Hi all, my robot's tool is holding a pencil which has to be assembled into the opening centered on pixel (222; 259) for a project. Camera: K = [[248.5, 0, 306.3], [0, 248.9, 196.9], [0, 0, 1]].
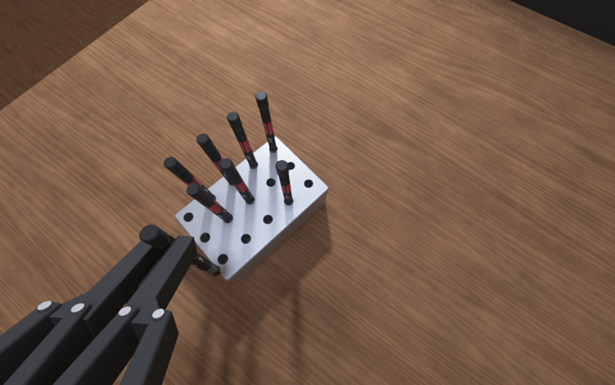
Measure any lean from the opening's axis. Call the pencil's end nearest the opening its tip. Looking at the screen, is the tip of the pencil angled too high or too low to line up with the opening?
Too low
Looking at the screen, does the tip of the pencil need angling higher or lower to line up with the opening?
Higher
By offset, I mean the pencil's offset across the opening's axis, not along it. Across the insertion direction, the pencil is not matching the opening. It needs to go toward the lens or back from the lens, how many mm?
Back from the lens, 3.1 mm.
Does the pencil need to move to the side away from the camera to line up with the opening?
Yes
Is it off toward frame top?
No
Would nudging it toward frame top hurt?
No
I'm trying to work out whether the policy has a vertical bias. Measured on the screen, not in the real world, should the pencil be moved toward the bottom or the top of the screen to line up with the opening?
Top
